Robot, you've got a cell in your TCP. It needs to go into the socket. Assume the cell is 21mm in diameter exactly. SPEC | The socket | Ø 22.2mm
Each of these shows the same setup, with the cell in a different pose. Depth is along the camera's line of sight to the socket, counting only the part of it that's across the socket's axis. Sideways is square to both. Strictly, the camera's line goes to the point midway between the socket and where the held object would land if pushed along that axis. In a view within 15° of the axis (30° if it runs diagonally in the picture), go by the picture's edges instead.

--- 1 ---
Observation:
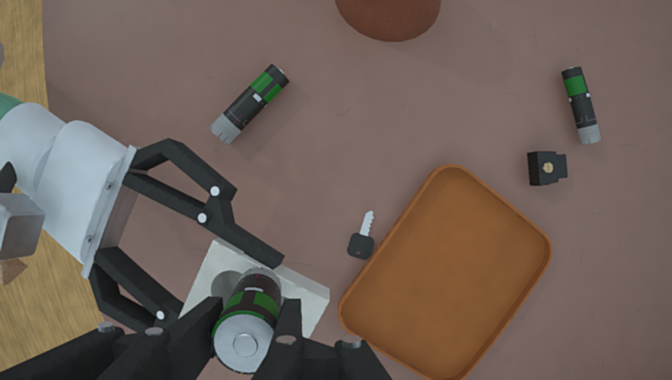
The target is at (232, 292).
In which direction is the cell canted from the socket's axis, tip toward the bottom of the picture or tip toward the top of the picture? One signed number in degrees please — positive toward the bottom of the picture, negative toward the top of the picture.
+2
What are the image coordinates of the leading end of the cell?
(259, 288)

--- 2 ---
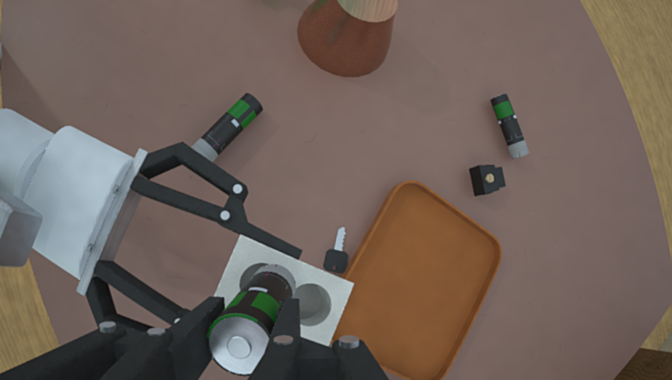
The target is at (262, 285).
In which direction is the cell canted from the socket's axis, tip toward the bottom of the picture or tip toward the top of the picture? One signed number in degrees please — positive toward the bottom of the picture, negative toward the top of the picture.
-10
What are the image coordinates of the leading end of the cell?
(273, 285)

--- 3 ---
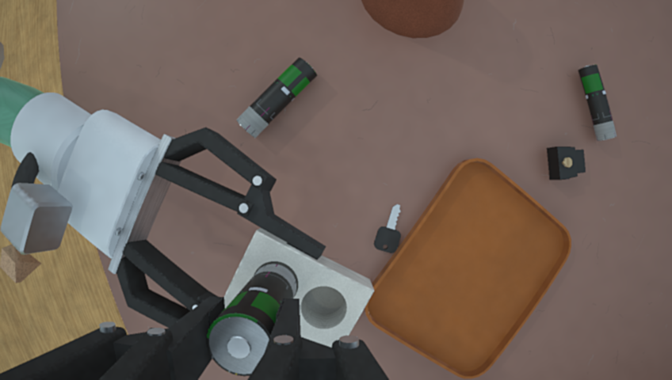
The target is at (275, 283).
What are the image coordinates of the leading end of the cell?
(274, 285)

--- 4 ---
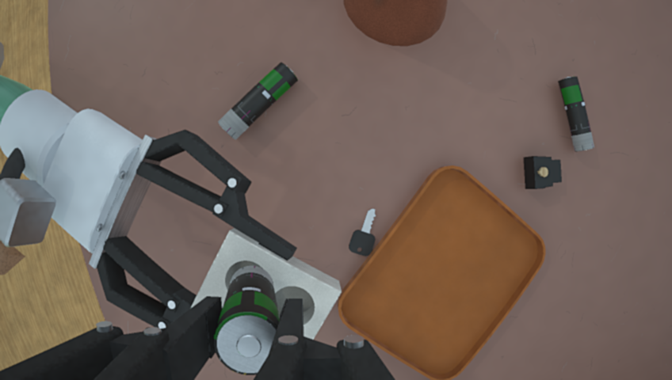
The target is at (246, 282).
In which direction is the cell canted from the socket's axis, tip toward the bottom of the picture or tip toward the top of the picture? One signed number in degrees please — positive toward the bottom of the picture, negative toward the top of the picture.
+1
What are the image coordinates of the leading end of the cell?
(251, 286)

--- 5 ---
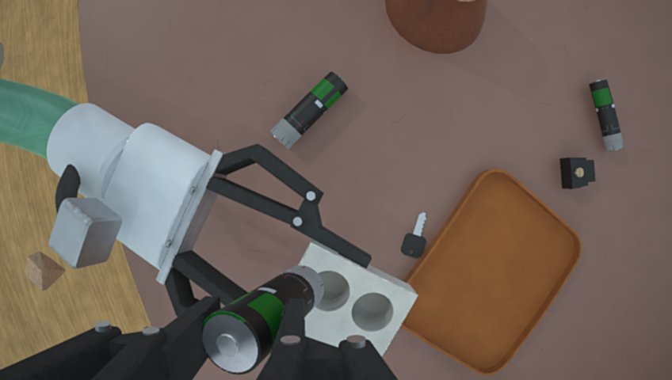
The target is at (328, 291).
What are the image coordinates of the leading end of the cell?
(302, 287)
